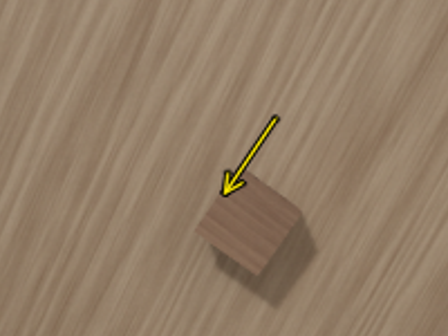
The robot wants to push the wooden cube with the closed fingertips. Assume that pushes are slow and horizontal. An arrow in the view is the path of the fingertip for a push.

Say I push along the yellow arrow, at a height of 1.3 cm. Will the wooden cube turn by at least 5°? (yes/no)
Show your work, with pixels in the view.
The push goes from [275, 118] to [225, 192].
In the view, it goes mostly down.
The center of mass is at [250, 220].
The push's line passes left of the center of mass.
Pushing down, left of the center of mass, turns it counterclockwise.
Answer: yes
